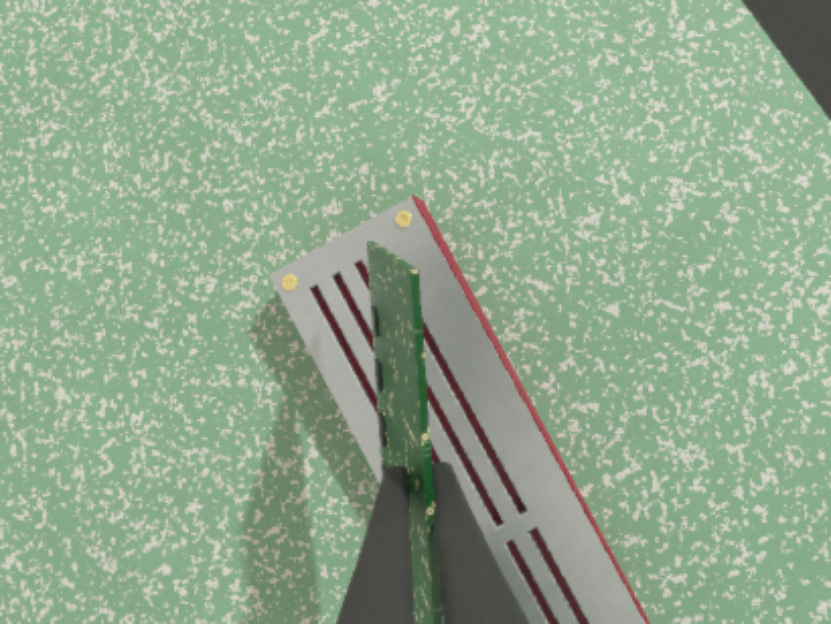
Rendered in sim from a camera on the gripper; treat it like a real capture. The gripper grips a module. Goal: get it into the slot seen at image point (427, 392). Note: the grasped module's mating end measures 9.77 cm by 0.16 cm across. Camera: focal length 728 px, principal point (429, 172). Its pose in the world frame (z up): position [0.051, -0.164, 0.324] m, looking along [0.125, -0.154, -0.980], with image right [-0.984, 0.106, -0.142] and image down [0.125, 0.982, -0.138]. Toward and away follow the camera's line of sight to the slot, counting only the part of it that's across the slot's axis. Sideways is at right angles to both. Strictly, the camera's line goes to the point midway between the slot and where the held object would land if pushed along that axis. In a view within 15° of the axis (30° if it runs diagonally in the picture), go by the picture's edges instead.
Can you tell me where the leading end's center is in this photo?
(380, 416)

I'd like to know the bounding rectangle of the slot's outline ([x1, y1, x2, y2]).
[355, 264, 501, 524]

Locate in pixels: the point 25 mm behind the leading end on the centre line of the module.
(394, 449)

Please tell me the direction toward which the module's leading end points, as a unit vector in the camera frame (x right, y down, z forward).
[-0.20, 0.01, 0.98]

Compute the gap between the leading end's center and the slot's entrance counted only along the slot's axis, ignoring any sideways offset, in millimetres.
43.2

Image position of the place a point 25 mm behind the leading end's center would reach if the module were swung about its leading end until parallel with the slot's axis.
(365, 448)

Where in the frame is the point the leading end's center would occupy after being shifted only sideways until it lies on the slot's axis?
(414, 435)

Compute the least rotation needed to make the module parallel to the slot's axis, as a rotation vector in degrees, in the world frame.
[3, 16, -2]

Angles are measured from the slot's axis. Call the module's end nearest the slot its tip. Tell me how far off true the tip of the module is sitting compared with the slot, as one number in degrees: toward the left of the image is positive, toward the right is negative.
15°

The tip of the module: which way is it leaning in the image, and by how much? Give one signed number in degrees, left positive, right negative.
15°

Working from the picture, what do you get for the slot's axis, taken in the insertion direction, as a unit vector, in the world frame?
[0.05, -0.12, -0.99]

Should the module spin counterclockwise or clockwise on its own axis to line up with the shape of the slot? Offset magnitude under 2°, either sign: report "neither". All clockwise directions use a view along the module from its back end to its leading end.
Counterclockwise

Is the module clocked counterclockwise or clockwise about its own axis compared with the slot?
Clockwise

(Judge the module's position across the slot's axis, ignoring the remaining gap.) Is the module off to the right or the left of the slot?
It's off to the left.

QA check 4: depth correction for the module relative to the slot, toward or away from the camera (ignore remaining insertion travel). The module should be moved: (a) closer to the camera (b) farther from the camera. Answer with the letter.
b

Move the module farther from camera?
Yes

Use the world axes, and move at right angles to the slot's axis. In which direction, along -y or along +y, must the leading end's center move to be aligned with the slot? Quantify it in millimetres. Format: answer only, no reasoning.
6.0 mm +y
